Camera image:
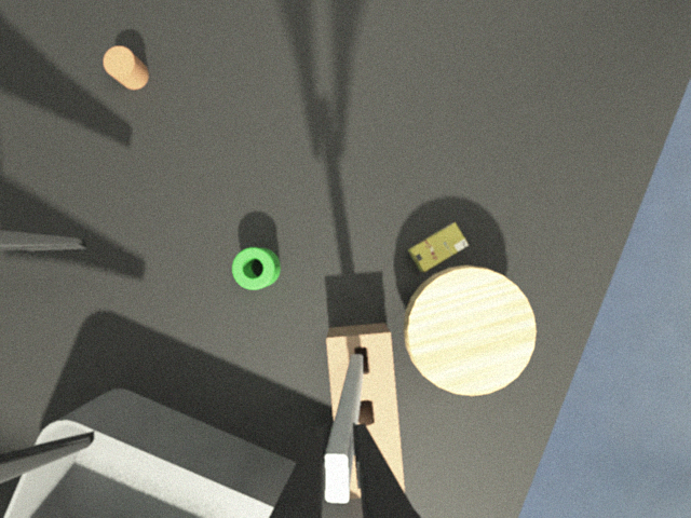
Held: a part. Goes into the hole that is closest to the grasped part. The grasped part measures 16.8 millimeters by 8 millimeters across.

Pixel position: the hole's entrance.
(361, 360)

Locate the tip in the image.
(356, 366)

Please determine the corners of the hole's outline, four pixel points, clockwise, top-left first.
(354, 347), (367, 346), (369, 372), (356, 373)

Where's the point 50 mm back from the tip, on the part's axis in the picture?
(350, 403)

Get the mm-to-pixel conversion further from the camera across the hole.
1.5

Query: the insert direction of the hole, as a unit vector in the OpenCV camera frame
[0.00, -0.01, 1.00]

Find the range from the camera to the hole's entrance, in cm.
22.2 cm

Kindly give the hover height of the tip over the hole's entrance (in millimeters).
1.9 mm

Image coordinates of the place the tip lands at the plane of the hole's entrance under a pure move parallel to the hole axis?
(356, 365)

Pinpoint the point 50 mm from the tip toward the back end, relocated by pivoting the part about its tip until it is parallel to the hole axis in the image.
(360, 401)

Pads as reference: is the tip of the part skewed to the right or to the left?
right

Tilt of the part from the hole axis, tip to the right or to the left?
right

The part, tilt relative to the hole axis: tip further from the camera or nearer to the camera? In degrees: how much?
nearer, 1°

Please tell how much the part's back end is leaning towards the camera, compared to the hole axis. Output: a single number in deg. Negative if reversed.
-1

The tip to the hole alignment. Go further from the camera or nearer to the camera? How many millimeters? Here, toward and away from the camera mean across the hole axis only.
nearer, 3.4 mm

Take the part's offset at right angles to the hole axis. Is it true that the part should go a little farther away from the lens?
No
